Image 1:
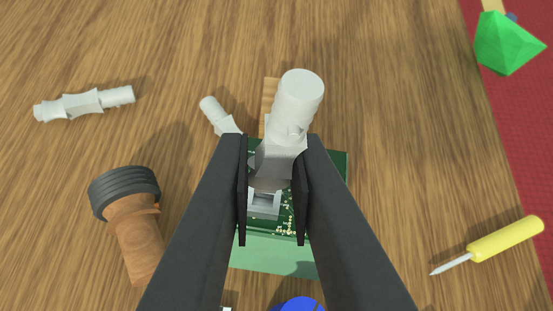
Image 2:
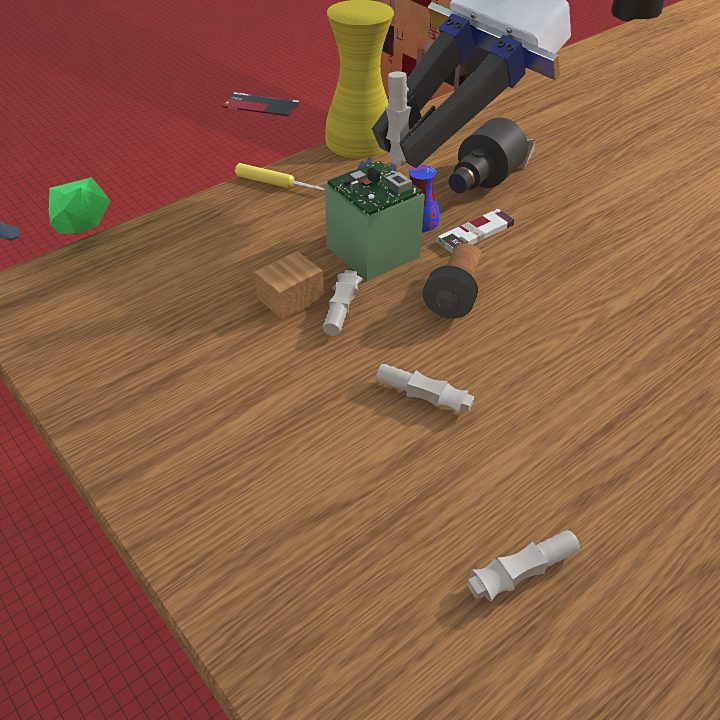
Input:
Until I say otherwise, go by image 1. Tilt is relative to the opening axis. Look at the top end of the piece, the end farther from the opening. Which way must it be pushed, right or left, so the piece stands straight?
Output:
Left
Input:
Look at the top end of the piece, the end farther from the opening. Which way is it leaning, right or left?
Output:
Right
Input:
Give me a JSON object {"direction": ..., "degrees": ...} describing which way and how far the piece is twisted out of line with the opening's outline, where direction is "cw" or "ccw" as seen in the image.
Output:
{"direction": "ccw", "degrees": 8.5}
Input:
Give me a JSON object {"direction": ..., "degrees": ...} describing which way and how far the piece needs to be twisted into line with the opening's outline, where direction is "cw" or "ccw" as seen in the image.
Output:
{"direction": "cw", "degrees": 8.5}
